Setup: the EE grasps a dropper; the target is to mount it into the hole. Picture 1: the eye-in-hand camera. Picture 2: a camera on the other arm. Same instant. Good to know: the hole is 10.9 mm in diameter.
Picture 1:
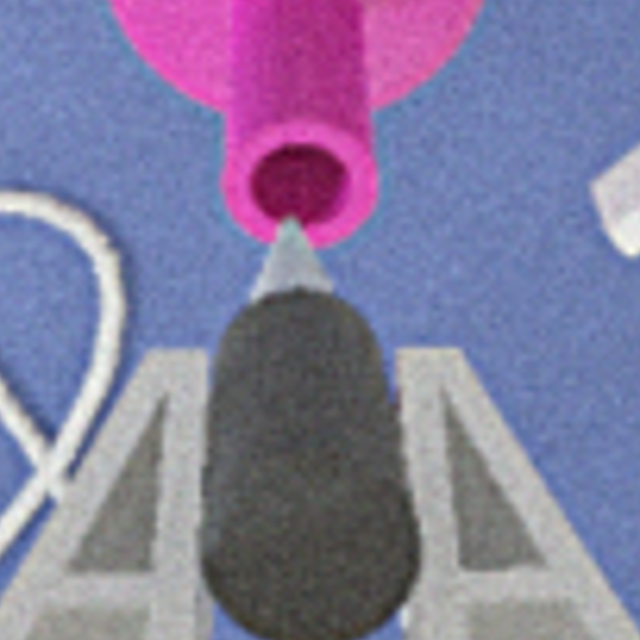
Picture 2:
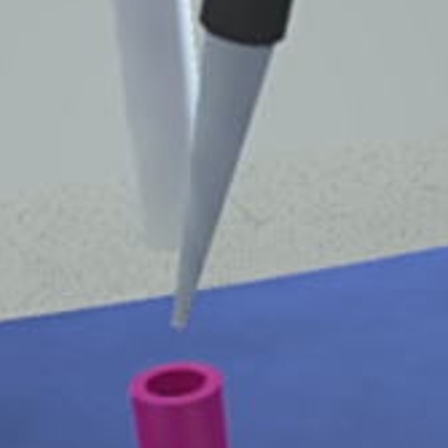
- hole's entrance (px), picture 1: (300, 186)
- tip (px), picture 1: (290, 230)
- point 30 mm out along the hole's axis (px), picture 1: (303, 348)
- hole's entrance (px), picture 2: (175, 382)
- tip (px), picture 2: (178, 324)
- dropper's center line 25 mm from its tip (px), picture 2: (206, 194)
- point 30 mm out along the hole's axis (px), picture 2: (155, 216)
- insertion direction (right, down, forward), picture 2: [0.11, 0.97, 0.21]
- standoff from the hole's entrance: 11 mm
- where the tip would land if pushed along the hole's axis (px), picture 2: (184, 381)
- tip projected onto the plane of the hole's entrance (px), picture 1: (289, 176)
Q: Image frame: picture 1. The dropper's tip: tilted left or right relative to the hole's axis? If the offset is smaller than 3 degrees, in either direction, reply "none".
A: none
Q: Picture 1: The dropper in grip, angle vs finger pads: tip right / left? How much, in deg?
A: 0.8 degrees left
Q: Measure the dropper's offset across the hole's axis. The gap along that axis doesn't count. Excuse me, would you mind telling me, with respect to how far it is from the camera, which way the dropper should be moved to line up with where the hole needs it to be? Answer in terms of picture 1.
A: Farther from the camera
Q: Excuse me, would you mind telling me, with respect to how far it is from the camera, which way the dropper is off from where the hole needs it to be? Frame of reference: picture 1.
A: Too near the camera
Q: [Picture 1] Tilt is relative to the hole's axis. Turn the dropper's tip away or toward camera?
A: toward
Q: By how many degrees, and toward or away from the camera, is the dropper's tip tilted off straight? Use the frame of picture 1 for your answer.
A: 20.6 degrees, away from the camera.
